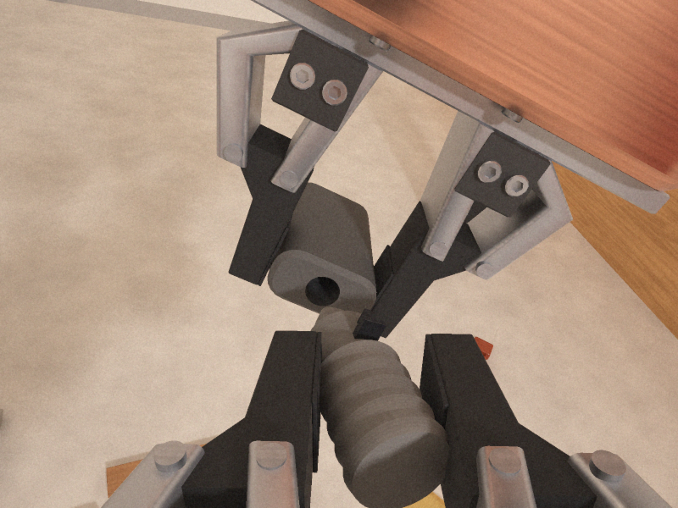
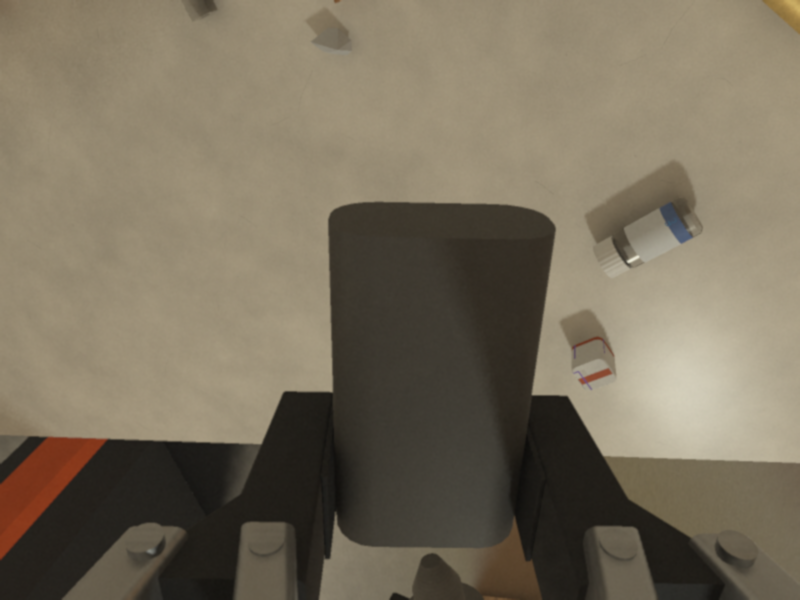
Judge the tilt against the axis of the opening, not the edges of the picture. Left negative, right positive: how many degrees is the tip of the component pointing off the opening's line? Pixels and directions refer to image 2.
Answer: -14.6°

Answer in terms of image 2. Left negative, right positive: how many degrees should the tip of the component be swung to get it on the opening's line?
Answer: 14.6°

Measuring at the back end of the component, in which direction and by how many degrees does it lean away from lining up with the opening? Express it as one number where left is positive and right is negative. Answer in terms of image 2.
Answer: -14.6°

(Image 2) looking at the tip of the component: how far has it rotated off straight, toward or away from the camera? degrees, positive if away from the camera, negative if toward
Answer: +7.6°

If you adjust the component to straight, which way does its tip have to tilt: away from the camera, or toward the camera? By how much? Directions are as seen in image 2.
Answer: Toward the camera, 7.6 degrees

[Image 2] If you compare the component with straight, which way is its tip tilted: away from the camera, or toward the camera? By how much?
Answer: Away from the camera, 7.6 degrees

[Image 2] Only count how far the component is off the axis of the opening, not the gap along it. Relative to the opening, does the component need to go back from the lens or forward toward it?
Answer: Back from the lens, 0.6 mm.

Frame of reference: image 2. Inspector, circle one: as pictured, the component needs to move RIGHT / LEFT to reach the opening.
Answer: Left
